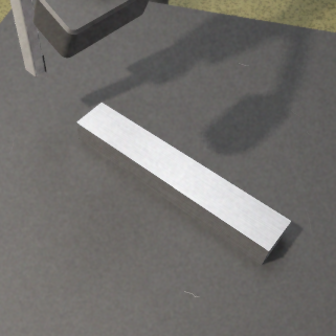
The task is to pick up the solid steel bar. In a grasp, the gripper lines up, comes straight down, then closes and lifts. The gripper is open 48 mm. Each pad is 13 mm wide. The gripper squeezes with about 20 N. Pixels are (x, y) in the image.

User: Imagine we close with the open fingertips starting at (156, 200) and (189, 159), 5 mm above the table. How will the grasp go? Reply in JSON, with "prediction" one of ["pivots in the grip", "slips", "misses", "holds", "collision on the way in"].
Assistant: {"prediction": "holds"}
